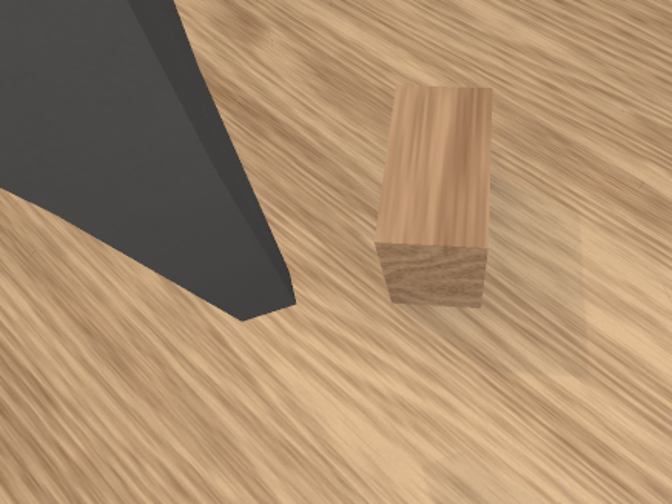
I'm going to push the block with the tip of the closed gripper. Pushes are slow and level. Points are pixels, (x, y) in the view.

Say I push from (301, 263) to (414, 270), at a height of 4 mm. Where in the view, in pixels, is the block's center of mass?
(439, 200)

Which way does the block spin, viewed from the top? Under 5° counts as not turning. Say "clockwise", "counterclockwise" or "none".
counterclockwise
